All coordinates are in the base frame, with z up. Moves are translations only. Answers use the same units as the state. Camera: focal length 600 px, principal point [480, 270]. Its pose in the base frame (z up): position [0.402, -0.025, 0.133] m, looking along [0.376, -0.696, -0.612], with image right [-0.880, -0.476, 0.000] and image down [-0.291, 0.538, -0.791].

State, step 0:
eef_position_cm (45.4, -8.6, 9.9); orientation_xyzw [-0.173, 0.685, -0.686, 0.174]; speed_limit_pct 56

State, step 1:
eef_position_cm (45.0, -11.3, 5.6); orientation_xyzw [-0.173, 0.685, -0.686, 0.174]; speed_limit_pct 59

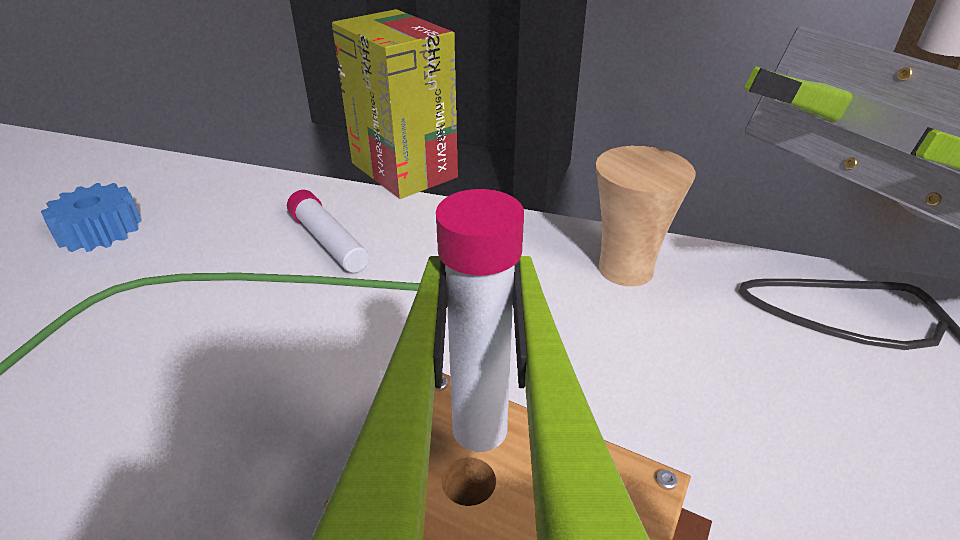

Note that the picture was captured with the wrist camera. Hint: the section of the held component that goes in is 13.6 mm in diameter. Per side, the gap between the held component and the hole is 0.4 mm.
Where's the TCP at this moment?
(45.0, -11.3, 5.6)
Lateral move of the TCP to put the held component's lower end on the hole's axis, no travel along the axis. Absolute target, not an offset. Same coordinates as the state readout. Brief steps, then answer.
Now at (45.0, -11.3, 5.6)
Move by (0.1, 0.3, 0.0)
x: 45.0 + 0.1 = 45.1
y: -11.3 + 0.3 = -11.0
z: 5.6 + 0.0 = 5.6
So: (45.1, -11.0, 5.6)
